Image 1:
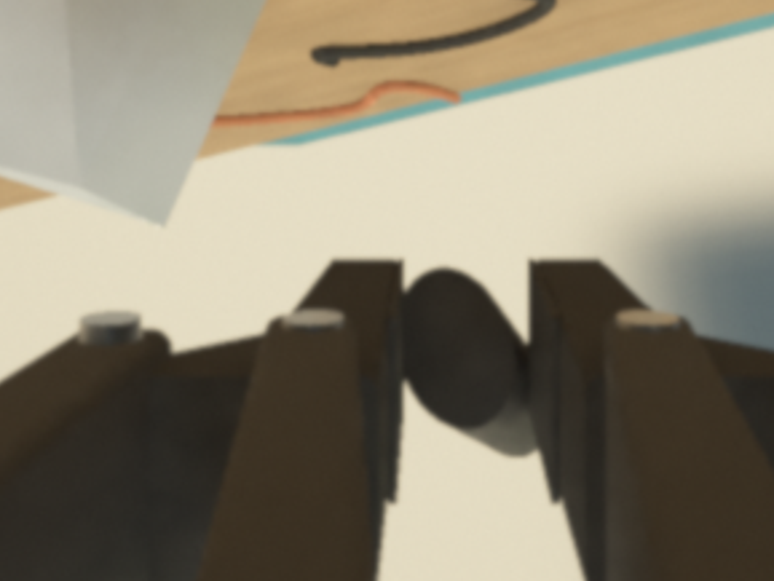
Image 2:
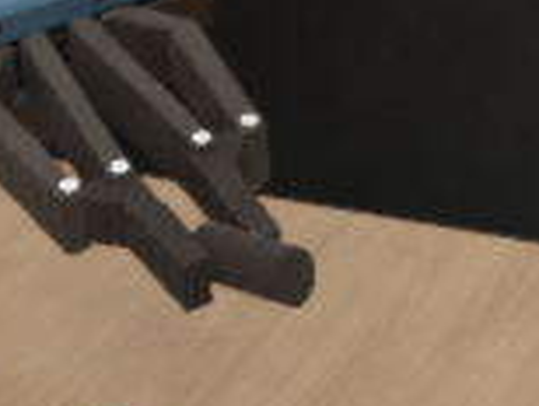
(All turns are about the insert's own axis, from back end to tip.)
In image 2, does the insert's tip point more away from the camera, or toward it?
Toward
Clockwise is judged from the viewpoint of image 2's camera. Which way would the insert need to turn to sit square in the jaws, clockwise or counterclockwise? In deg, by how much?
Counterclockwise, 18 deg
